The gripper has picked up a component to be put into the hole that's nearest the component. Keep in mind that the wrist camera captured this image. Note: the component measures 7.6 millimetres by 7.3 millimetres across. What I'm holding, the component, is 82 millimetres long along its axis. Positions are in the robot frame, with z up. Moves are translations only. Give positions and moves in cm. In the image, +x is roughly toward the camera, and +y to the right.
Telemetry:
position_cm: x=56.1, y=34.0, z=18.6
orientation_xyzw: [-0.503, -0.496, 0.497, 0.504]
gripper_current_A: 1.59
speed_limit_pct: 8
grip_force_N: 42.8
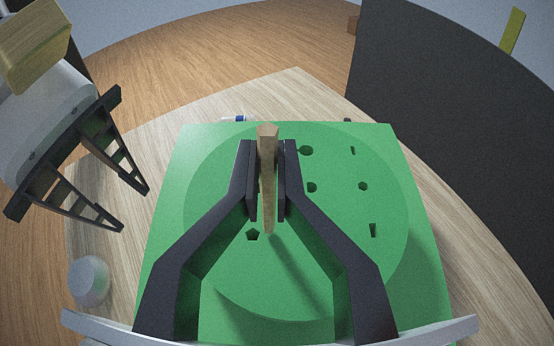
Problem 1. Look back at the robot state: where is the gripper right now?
x=56.1, y=34.0, z=18.6

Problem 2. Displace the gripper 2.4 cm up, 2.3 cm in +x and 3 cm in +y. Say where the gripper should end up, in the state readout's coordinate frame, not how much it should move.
x=58.4, y=37.0, z=21.0
